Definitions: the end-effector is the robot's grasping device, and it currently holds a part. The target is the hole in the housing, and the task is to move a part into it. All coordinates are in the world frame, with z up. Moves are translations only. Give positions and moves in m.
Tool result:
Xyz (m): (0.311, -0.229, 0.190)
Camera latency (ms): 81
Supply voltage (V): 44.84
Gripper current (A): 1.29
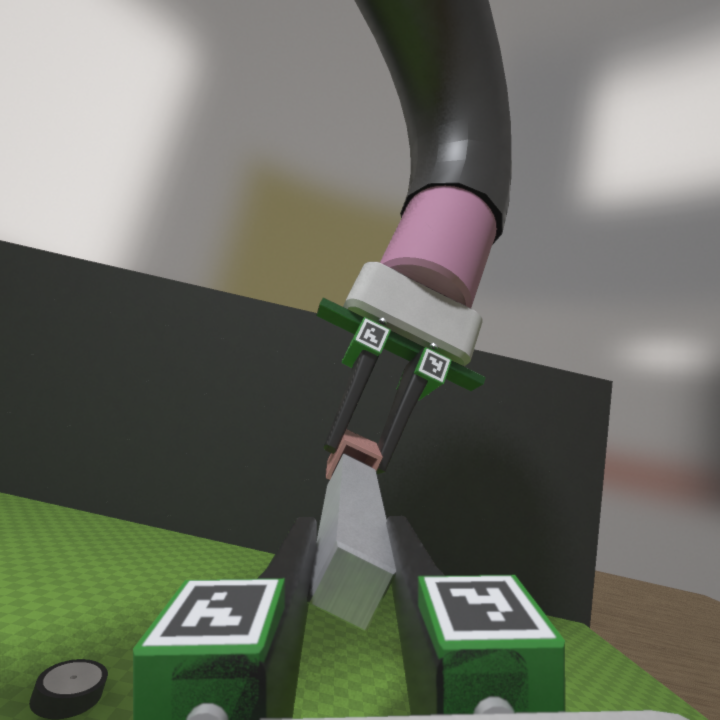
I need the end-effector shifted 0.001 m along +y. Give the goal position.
(0.311, -0.228, 0.190)
